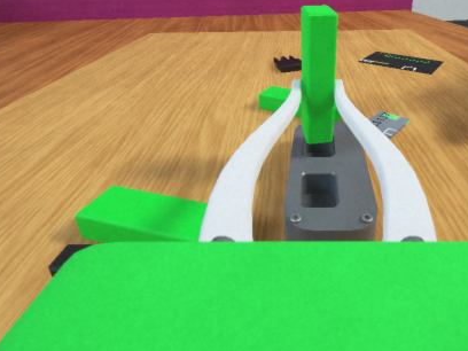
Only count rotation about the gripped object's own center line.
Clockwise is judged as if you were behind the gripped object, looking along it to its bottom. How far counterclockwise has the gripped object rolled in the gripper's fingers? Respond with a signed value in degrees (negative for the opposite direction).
11
